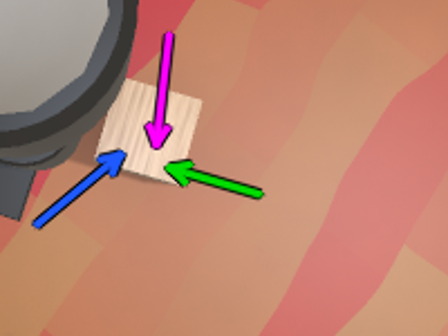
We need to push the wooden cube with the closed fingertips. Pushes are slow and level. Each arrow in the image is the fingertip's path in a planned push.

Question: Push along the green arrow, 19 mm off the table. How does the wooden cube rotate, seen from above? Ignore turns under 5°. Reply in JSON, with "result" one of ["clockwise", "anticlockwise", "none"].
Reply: {"result": "clockwise"}
